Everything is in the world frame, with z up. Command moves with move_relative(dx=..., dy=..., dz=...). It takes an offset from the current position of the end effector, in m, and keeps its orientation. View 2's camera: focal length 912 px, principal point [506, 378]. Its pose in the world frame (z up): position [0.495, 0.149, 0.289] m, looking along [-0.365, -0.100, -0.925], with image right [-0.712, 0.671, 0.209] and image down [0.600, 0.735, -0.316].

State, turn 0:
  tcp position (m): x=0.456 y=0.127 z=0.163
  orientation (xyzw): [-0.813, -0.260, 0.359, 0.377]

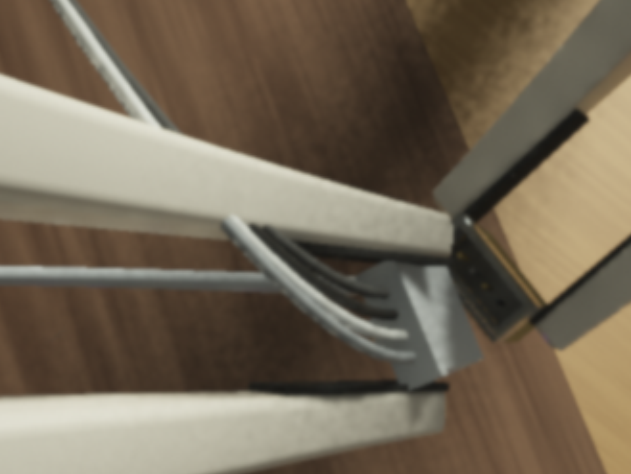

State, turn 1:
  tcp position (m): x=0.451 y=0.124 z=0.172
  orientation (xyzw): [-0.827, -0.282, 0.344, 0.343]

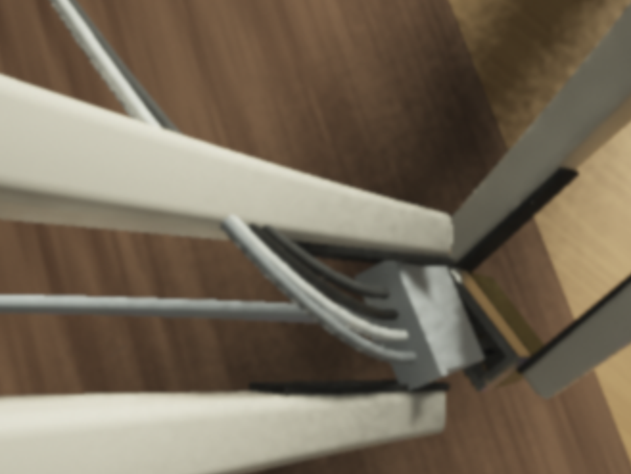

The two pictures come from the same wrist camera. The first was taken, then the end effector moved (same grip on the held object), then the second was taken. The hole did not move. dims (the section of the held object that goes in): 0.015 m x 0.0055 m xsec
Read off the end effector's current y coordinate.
0.124 m

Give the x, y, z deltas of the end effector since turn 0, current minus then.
x=-0.005 y=-0.003 z=0.009

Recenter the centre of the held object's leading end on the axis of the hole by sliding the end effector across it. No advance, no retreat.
move_relative(dx=0.001, dy=0.001, dz=0.000)

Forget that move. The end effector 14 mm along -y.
move_relative(dx=0.000, dy=-0.014, dz=0.000)
